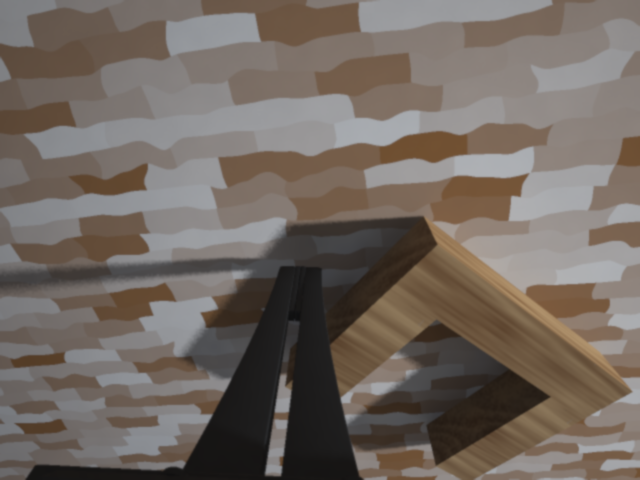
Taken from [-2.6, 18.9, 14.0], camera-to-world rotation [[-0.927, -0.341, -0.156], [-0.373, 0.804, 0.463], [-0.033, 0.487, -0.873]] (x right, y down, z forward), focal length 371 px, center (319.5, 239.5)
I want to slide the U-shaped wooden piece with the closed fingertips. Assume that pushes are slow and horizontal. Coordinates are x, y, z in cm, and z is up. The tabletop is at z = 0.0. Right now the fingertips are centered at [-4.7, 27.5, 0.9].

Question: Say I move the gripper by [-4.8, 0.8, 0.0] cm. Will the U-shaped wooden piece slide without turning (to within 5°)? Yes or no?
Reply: Yes

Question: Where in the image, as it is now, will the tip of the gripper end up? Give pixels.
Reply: [393, 317]

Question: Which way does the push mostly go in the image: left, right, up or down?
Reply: right

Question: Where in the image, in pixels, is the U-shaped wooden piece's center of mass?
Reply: [464, 357]

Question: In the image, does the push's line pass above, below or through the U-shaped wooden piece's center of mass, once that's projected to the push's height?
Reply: Through it
